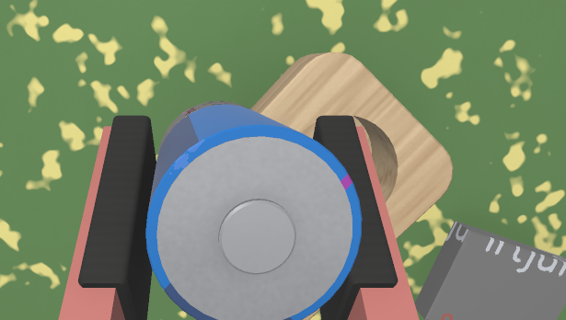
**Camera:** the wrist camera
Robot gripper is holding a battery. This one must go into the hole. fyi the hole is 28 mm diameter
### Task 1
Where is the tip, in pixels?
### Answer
[218, 162]
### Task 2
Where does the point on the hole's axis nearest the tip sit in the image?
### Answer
[354, 185]
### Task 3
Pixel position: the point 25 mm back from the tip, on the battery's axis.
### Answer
[231, 188]
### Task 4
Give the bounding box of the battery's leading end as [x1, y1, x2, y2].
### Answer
[157, 101, 277, 219]
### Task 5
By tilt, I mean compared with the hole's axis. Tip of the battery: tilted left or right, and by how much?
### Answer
Left by 5°
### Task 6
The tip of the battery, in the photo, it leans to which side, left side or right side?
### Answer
left
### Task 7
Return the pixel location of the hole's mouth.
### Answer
[340, 172]
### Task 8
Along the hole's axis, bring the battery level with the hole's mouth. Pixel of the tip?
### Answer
[218, 151]
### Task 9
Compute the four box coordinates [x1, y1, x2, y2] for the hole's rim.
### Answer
[283, 115, 397, 226]
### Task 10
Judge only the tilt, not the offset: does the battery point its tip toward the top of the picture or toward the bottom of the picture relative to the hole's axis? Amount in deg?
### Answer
1° down
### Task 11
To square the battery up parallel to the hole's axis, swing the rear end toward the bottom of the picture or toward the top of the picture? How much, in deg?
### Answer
1° down
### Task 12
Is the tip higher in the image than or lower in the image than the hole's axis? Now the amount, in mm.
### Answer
5 mm higher
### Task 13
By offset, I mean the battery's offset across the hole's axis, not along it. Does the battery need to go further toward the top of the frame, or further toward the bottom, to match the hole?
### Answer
Further toward the bottom
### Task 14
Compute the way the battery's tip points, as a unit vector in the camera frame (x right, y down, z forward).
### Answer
[-0.09, -0.24, 0.97]
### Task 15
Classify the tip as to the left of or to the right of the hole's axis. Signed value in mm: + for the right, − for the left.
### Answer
-30
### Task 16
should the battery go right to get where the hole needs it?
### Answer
yes
